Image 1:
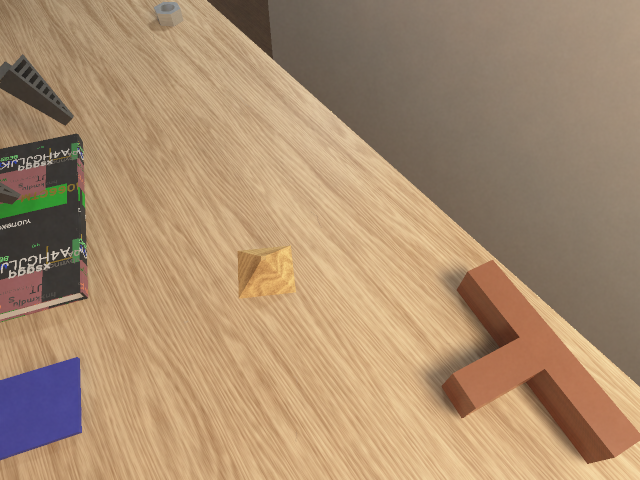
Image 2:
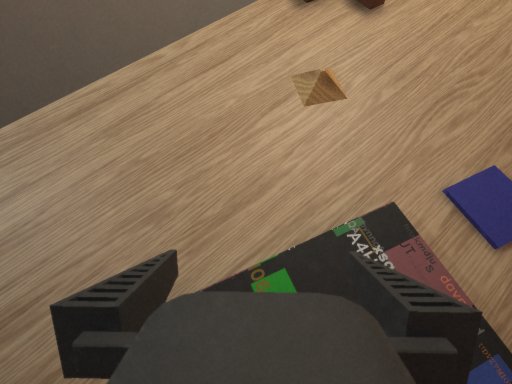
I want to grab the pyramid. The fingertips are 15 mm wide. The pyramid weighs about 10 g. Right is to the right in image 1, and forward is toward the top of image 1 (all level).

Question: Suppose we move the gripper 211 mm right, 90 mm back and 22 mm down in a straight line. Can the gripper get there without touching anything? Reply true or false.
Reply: true
